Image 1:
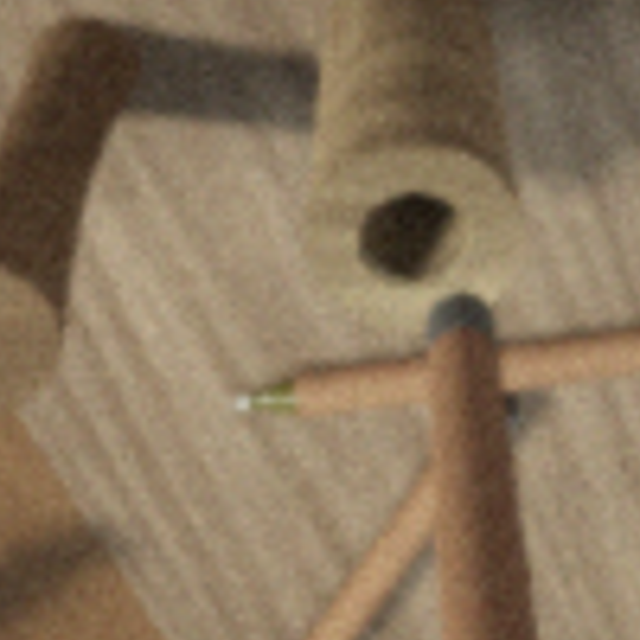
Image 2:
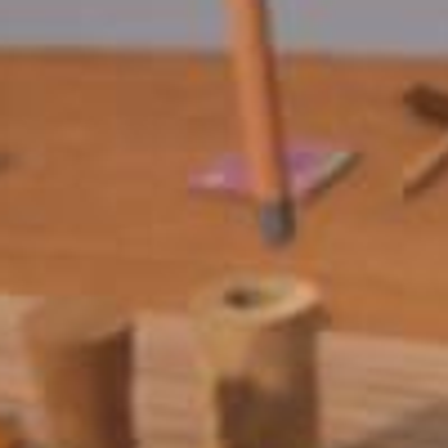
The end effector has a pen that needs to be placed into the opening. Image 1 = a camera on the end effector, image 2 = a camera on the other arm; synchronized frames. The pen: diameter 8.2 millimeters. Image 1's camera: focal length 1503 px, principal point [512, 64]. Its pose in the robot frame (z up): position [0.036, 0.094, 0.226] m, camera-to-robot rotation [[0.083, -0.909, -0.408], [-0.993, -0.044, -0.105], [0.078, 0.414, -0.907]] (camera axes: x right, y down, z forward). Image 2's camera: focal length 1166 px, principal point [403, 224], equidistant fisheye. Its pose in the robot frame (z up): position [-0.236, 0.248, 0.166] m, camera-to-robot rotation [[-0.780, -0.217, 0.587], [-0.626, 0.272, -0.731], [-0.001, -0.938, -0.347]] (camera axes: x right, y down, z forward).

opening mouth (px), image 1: [416, 240]
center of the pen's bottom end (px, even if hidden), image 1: [460, 318]
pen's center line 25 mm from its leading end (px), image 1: [470, 429]
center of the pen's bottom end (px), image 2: [279, 241]
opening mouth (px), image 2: [254, 295]
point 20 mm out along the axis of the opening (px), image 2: [249, 210]
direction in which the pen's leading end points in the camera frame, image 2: [0.10, 0.95, 0.28]
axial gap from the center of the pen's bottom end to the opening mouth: 12.2 mm
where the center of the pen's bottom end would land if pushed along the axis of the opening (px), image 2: [281, 291]
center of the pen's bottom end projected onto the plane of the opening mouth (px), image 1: [455, 264]
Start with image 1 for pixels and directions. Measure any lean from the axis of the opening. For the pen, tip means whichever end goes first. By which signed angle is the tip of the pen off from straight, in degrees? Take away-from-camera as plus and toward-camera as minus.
+7°
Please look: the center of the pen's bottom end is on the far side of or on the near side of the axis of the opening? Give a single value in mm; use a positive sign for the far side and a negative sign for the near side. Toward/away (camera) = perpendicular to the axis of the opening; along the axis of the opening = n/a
3.9
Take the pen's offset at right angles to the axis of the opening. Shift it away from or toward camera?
Toward
